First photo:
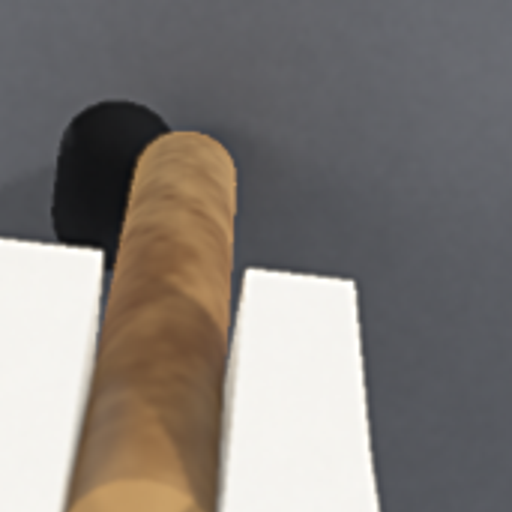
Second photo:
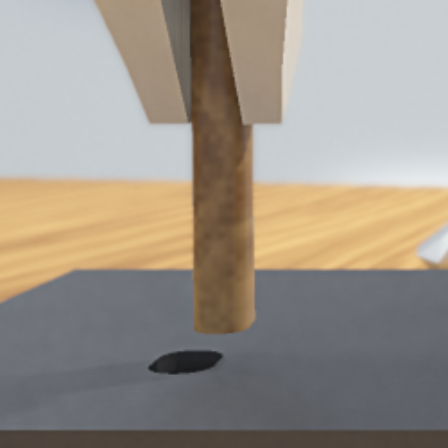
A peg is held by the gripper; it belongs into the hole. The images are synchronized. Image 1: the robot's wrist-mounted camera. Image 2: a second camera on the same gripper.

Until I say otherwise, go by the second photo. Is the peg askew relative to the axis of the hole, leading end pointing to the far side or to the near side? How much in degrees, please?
0°
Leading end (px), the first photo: (181, 209)
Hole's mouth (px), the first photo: (114, 186)
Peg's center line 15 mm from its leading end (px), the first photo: (164, 337)
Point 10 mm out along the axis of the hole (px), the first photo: (96, 260)
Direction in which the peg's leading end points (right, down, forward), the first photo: [-0.03, -0.17, 0.98]
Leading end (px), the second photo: (225, 324)
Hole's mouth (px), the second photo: (186, 361)
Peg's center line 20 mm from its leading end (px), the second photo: (222, 119)
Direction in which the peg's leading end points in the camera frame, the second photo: [0.00, 1.00, 0.05]
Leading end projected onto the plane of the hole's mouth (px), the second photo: (225, 360)
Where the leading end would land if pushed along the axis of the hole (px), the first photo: (184, 185)
